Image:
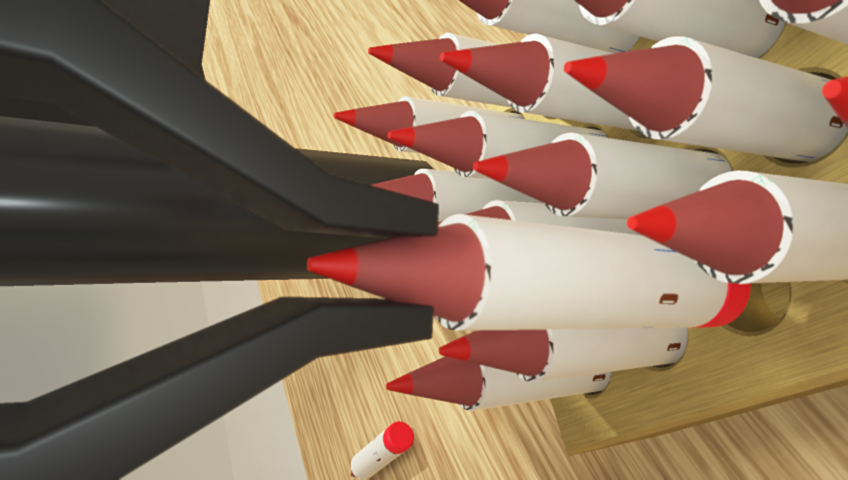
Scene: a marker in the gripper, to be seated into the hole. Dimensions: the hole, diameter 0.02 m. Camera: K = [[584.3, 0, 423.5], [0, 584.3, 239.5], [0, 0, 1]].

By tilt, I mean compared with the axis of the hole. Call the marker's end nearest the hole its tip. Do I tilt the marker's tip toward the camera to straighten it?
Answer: Yes.
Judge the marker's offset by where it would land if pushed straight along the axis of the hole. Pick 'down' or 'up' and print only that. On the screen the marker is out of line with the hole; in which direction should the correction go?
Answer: down
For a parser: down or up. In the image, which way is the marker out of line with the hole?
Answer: up
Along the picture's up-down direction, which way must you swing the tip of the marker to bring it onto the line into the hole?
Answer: Upward
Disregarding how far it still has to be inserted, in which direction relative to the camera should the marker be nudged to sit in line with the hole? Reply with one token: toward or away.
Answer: away
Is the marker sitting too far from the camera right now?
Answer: No
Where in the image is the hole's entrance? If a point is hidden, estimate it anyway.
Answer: [743, 289]
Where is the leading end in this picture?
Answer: [711, 285]
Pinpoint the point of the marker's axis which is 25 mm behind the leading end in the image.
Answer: [637, 281]
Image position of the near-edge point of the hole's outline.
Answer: [787, 288]
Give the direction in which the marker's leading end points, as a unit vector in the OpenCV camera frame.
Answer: [0.85, 0.07, 0.53]
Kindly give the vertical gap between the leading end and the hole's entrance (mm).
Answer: 16.6
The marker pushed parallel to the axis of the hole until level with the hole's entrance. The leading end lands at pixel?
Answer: [755, 283]
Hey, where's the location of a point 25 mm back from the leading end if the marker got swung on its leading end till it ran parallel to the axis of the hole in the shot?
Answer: [633, 288]
